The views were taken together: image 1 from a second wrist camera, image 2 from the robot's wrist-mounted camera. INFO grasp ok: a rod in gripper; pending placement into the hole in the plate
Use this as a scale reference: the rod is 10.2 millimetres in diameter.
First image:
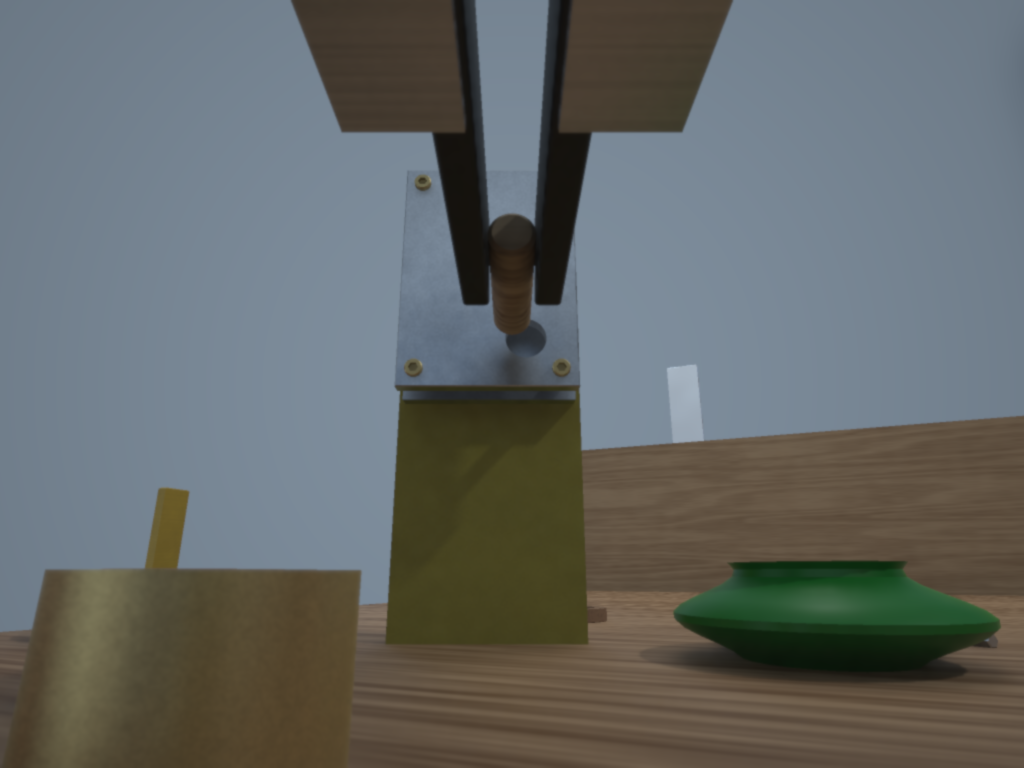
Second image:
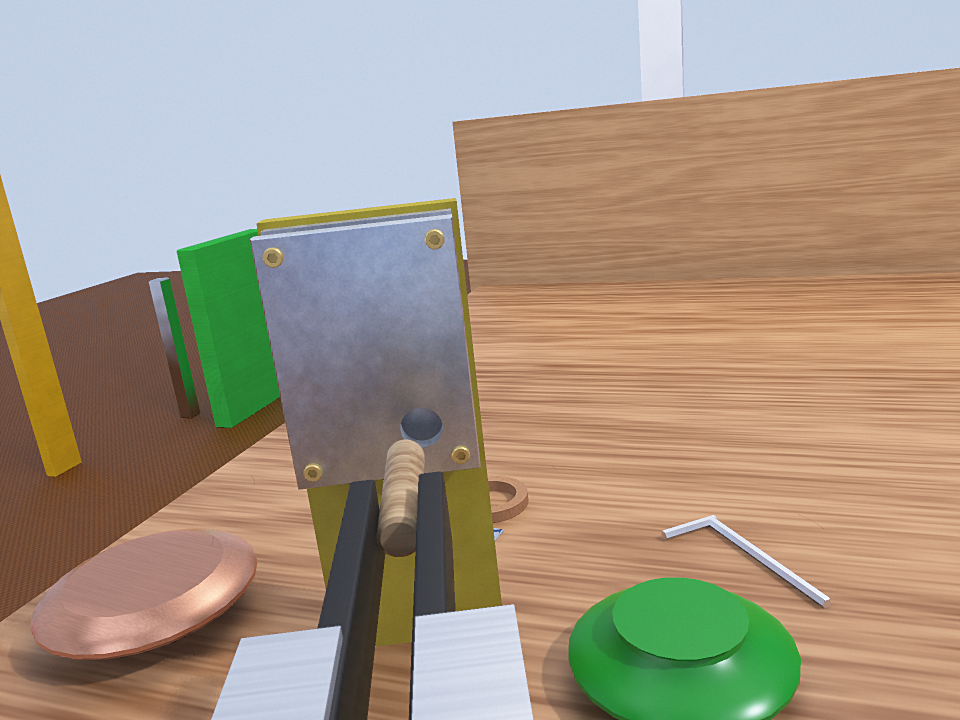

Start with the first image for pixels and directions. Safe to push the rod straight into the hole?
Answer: No. Move the rod 4.2 mm right and 1.0 mm away from the camera. Then push it straight in.
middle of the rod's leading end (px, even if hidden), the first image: (511, 319)
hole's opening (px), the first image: (525, 338)
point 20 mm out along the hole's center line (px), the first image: (527, 310)
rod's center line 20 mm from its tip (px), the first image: (511, 286)
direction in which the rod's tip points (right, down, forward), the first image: [0.00, 0.30, 0.95]
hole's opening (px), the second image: (421, 427)
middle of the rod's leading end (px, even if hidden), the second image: (405, 455)
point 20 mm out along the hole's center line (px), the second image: (420, 456)
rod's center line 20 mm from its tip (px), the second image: (403, 488)
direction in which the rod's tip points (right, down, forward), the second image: [-0.06, -0.30, 0.95]
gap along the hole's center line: 16.4 mm
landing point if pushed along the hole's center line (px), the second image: (407, 432)
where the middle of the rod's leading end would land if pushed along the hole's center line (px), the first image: (511, 340)
